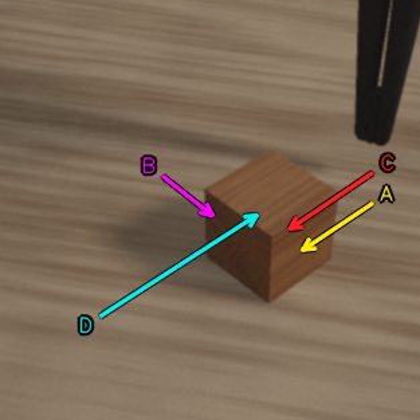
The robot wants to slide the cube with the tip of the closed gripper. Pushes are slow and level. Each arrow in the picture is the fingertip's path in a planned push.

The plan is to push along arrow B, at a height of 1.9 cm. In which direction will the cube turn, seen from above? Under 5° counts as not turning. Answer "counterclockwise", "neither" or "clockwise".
counterclockwise
